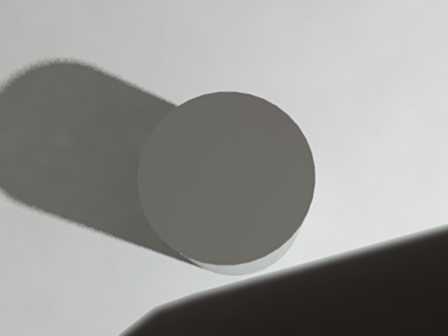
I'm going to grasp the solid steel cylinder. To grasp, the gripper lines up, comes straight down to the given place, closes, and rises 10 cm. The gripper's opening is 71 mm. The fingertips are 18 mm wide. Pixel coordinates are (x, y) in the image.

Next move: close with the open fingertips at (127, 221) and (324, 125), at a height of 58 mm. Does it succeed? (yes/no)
yes
